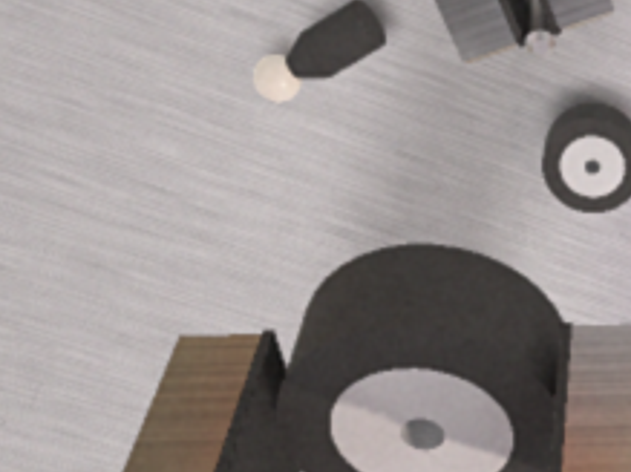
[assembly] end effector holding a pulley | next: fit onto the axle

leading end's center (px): (439, 345)
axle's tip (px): (540, 47)
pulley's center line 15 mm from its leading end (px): (422, 432)
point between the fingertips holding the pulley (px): (430, 380)
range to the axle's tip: 19.8 cm
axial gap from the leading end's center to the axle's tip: 62.5 mm
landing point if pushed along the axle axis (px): (460, 80)
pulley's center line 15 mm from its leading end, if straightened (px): (432, 434)
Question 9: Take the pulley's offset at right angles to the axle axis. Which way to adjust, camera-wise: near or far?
Near.
